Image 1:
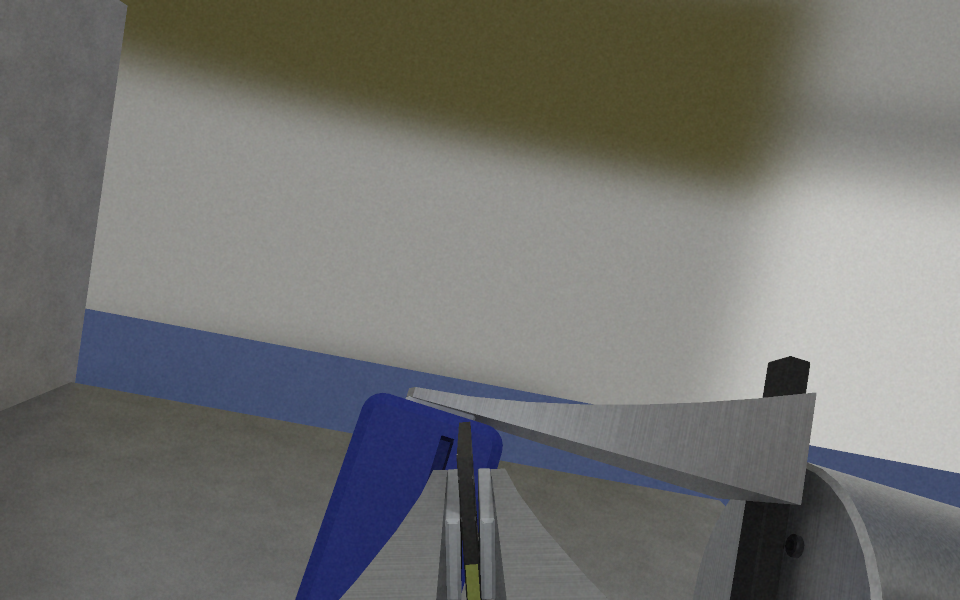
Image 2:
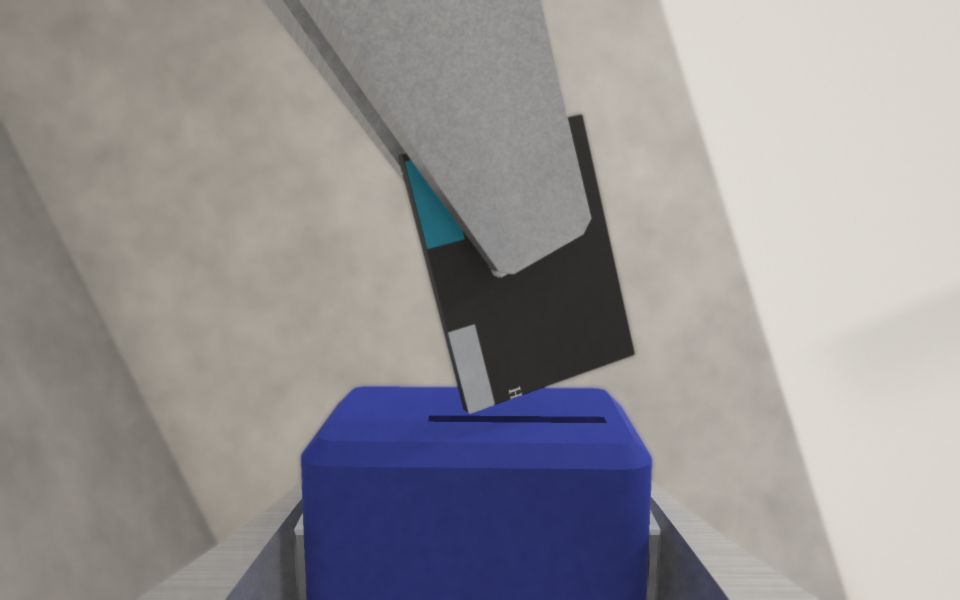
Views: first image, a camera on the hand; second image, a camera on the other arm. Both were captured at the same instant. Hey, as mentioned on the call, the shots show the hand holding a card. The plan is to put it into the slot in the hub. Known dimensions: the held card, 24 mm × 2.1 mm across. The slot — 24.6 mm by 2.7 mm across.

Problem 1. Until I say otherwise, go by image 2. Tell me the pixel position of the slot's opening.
[516, 419]
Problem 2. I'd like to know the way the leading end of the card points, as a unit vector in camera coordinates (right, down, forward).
[0.24, 0.96, 0.14]
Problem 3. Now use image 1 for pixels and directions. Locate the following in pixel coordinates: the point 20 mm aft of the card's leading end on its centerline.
[469, 519]
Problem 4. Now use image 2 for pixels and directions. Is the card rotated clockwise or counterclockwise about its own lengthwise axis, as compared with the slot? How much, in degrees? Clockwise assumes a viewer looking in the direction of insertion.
21.7° counterclockwise
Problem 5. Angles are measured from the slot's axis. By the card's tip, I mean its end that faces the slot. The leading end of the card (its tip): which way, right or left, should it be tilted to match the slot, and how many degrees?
Left, 14.0°
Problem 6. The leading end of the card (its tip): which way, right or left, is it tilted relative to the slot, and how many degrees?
Right, 14.0°
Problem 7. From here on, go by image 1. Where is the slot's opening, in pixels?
[428, 499]
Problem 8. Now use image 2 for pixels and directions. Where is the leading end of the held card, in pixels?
[552, 382]
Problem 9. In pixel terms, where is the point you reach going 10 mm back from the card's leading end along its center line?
[534, 307]
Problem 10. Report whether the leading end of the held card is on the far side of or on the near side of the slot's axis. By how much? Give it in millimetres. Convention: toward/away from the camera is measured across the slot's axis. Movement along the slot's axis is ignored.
5.9 mm to the near side
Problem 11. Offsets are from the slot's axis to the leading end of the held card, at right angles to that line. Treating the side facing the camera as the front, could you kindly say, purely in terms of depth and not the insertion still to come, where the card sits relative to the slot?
In front of it
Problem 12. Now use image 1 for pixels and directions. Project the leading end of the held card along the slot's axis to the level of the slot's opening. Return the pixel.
[466, 487]
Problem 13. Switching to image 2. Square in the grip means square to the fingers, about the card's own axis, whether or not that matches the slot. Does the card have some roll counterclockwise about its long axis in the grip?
yes
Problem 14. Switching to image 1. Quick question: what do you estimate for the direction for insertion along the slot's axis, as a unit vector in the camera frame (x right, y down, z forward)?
[-0.10, 0.25, 0.96]
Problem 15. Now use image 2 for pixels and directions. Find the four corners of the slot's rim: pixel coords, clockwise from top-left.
[428, 415], [603, 416], [607, 423], [426, 421]
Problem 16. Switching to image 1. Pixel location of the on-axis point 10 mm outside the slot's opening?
[430, 501]
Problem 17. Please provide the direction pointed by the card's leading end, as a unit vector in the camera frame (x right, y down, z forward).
[-0.02, 0.02, 1.00]
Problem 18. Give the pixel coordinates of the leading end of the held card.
[469, 487]
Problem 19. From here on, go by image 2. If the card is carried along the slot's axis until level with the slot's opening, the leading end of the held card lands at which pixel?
[551, 435]
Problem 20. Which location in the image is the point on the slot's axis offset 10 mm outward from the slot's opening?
[517, 348]
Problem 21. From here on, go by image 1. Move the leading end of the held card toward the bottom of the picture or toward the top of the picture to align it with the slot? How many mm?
2.3 mm down
